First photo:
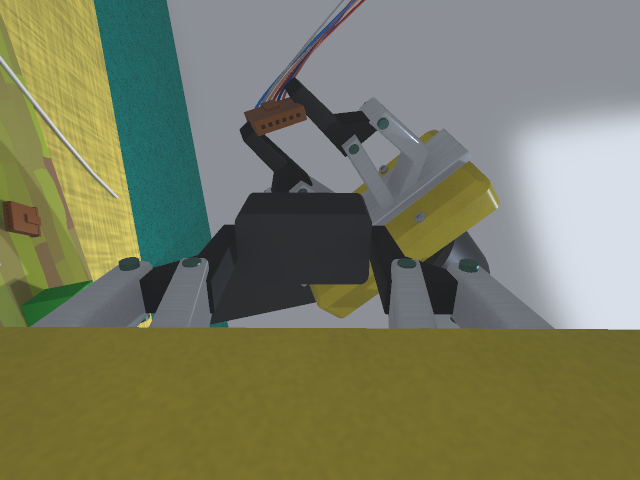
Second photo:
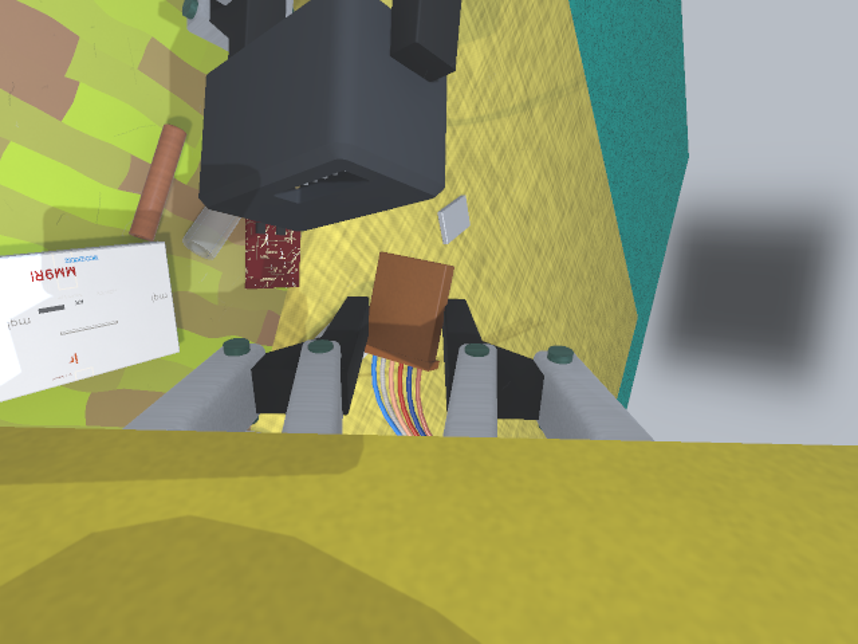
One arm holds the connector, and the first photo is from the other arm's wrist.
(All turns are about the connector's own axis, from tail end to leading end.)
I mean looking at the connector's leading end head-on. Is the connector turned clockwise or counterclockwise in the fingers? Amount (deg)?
Clockwise, 26°
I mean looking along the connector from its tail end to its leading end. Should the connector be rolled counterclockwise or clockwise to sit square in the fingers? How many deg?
Clockwise, 26°
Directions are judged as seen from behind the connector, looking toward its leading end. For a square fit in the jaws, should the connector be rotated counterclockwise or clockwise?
Clockwise
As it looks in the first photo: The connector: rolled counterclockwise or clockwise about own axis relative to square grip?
Clockwise
